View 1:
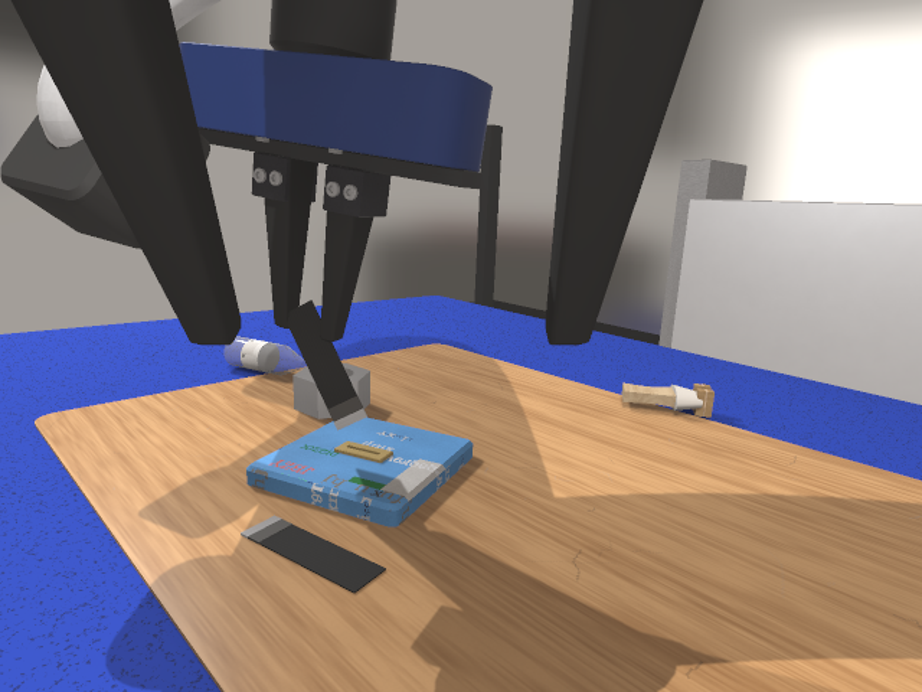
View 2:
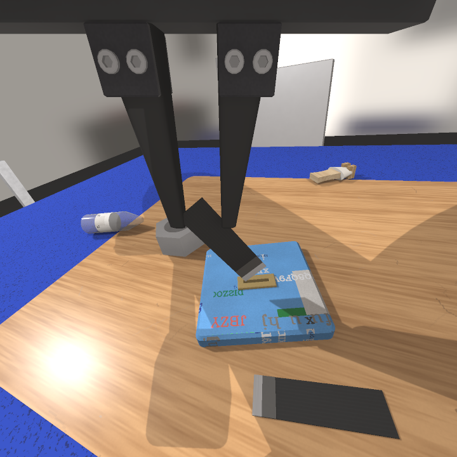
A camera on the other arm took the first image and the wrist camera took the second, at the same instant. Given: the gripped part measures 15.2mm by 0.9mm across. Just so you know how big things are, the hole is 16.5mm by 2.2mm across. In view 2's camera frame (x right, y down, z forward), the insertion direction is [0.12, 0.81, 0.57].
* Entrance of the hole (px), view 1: (363, 449)
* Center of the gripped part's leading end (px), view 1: (352, 423)
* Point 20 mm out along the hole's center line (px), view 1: (363, 407)
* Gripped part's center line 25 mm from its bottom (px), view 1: (327, 371)
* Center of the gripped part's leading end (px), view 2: (255, 273)
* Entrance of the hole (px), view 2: (256, 280)
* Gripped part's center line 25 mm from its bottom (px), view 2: (229, 247)
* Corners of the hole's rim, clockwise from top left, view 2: (243, 280), (268, 278), (269, 280), (243, 282)
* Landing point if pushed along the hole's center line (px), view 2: (256, 290)
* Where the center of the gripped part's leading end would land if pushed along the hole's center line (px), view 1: (352, 455)

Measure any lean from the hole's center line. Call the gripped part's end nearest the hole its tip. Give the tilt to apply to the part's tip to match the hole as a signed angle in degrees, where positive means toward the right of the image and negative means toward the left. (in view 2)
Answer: -30°

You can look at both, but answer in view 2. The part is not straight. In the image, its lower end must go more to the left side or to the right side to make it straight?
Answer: left

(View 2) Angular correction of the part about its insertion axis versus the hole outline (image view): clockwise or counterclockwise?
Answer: clockwise

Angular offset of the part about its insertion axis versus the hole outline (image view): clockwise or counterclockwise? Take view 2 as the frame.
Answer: counterclockwise

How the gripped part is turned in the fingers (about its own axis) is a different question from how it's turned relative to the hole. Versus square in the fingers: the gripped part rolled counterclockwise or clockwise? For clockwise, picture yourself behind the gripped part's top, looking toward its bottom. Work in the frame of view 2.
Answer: Counterclockwise

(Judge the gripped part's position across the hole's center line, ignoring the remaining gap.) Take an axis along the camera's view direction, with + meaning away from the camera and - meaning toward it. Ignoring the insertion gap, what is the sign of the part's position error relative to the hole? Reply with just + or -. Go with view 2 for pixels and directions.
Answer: -

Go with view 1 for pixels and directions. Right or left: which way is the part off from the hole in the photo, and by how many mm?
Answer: Left, 5 mm

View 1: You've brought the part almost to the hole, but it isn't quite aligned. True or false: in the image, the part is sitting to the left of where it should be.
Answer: True
